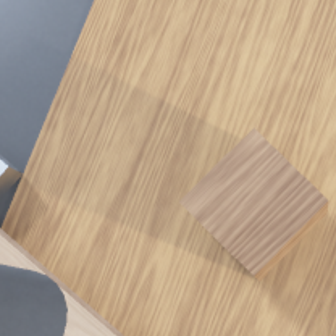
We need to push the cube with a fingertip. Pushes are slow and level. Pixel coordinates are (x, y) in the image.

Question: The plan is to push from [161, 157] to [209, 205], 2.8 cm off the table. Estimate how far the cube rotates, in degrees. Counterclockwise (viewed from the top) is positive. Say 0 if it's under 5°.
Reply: 19
